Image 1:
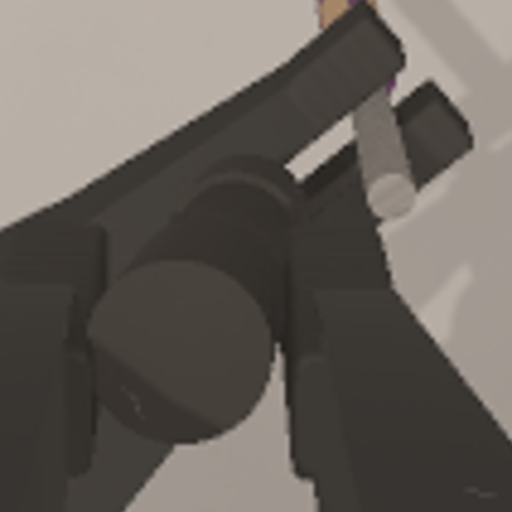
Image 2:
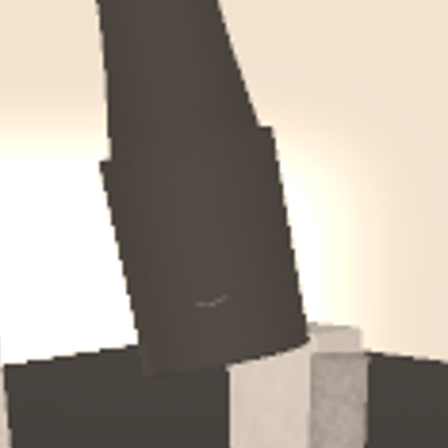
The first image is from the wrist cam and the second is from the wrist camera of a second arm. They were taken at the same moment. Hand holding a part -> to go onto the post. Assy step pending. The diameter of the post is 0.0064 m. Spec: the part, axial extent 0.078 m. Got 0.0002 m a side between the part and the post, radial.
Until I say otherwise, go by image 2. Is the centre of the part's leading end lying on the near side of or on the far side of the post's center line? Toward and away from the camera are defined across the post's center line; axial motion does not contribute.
near side
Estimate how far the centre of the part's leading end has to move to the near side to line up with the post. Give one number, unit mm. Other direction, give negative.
-15.3
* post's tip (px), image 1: [391, 197]
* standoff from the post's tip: 1.9 mm
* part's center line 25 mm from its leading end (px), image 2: [171, 78]
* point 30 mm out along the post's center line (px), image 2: [351, 43]
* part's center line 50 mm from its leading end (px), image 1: [210, 290]
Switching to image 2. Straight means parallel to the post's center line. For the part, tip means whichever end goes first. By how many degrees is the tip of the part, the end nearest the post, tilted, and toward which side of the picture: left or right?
12.0° to the right
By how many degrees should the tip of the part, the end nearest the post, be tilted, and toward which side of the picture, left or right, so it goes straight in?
12.0° to the left
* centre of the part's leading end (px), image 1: [247, 216]
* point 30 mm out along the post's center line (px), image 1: [413, 286]
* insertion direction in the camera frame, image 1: [0.04, -0.47, 0.88]
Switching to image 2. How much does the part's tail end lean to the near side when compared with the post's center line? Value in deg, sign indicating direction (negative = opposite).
-4.8
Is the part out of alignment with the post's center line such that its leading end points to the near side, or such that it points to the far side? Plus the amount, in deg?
near side, 4.8°
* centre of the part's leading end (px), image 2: [227, 359]
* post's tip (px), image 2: [339, 356]
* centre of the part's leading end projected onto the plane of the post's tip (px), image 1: [246, 211]
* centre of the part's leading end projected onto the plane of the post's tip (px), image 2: [227, 379]
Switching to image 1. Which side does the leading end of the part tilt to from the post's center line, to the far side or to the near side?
far side
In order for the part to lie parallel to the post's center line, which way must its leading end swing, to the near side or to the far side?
near side
